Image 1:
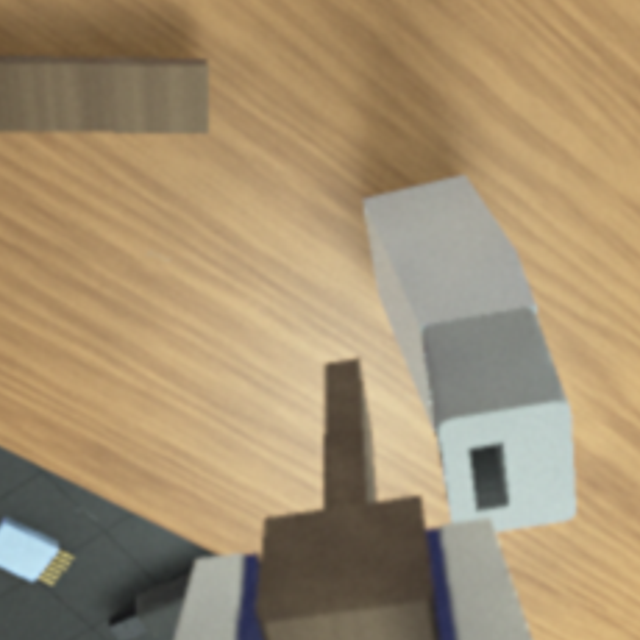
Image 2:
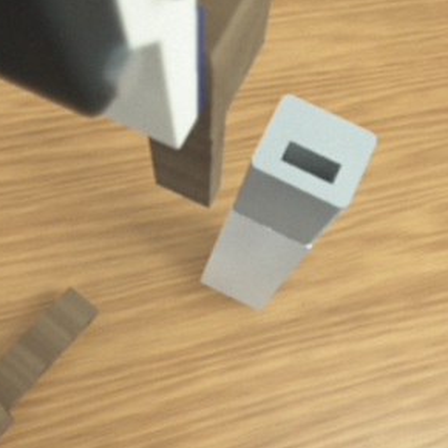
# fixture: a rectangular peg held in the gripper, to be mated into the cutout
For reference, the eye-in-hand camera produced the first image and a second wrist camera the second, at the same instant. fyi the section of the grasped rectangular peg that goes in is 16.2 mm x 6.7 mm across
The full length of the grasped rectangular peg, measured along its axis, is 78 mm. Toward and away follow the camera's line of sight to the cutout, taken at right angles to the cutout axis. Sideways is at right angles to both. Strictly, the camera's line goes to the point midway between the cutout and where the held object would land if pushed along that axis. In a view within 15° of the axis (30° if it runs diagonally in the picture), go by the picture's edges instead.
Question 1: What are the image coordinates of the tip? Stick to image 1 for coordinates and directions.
(348, 399)
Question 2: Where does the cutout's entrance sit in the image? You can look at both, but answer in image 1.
(489, 477)
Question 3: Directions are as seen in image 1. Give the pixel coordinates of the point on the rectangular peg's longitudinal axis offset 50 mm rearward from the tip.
(353, 550)
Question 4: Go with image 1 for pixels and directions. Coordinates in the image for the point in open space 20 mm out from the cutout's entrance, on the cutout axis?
(503, 539)
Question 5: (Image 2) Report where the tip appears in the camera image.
(187, 186)
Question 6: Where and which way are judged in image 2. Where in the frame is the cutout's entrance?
(311, 162)
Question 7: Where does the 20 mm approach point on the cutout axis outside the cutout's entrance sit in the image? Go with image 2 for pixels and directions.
(331, 130)
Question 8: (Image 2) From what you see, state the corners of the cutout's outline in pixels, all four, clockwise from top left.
(290, 140), (342, 164), (332, 185), (280, 160)
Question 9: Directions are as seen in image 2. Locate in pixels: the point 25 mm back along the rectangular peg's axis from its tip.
(186, 142)
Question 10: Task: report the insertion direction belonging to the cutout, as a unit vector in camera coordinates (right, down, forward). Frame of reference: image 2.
[-0.06, 0.26, 0.96]
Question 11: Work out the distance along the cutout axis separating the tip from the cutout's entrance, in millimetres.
5.1 mm
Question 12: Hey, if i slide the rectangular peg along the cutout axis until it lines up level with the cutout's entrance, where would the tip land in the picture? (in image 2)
(186, 192)
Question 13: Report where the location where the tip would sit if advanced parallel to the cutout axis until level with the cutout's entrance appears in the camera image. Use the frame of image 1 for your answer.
(347, 384)
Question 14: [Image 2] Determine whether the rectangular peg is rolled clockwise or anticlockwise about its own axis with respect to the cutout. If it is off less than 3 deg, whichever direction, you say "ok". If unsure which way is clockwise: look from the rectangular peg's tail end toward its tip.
ok
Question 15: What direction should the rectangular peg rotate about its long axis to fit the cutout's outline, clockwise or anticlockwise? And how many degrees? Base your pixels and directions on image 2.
anticlockwise, 0.6 deg
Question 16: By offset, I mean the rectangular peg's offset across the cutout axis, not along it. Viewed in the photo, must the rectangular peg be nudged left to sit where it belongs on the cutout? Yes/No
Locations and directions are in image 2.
No
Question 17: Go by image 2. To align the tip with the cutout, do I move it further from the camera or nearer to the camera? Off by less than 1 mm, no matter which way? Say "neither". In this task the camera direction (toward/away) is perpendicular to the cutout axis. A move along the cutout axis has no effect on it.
further
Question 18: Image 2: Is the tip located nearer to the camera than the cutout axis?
yes
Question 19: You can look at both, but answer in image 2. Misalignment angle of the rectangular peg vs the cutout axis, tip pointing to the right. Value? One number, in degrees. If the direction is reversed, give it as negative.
5.1
